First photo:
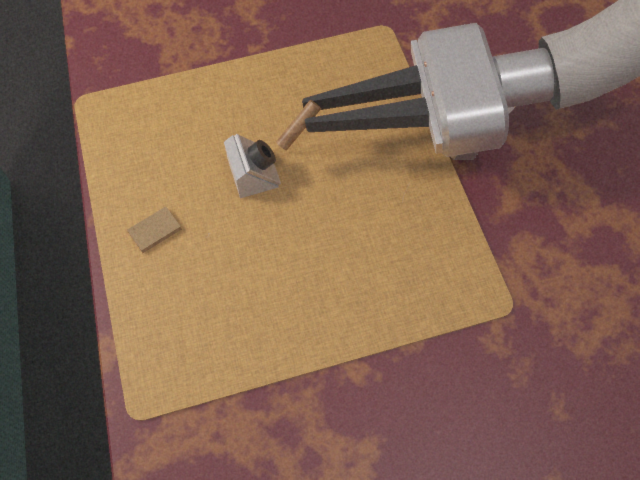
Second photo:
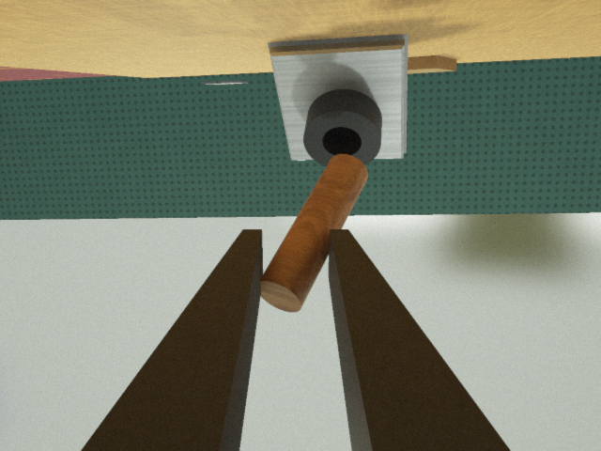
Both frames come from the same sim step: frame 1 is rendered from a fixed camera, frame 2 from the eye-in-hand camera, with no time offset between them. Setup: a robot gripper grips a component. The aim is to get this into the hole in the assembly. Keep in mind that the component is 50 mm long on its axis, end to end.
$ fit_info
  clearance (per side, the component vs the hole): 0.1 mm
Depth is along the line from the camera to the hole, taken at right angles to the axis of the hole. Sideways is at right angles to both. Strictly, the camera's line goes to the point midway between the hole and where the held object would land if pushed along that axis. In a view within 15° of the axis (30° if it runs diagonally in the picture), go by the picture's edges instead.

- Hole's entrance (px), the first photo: (266, 151)
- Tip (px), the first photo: (281, 145)
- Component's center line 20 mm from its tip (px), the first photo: (295, 129)
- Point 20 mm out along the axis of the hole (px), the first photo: (281, 139)
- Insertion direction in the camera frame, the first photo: [-0.76, 0.49, 0.43]
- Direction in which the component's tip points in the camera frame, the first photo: [-0.64, 0.72, 0.27]
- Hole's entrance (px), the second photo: (341, 142)
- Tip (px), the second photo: (348, 170)
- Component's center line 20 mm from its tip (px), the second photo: (323, 215)
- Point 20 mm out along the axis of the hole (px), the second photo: (336, 184)
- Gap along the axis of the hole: 16.0 mm
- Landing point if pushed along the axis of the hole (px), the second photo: (351, 136)
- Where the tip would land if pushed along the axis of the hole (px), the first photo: (268, 155)

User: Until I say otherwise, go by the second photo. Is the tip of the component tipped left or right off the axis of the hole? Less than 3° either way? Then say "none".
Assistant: Right

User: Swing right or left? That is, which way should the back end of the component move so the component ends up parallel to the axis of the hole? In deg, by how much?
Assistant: Right, 17°

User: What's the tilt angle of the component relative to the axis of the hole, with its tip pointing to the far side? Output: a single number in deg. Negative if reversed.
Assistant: -2

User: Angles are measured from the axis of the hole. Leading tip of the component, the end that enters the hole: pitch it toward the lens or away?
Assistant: Away

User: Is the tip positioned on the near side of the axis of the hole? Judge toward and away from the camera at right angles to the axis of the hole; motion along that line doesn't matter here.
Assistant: Yes

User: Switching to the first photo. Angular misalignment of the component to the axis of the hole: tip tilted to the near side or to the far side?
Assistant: Near side

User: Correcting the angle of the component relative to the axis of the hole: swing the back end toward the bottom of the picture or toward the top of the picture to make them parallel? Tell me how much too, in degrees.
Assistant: Down, 13°
